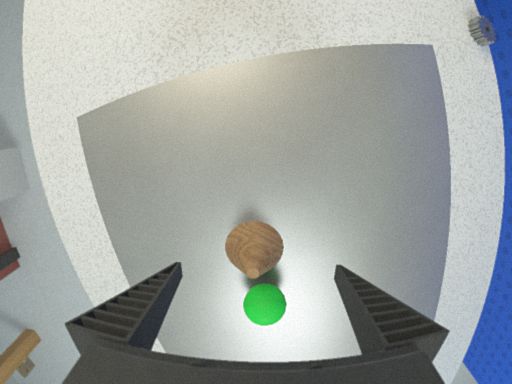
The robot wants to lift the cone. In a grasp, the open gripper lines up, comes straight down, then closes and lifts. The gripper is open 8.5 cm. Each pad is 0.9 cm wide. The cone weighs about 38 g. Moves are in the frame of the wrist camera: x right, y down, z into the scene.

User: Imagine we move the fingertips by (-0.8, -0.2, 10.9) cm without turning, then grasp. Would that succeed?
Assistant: No
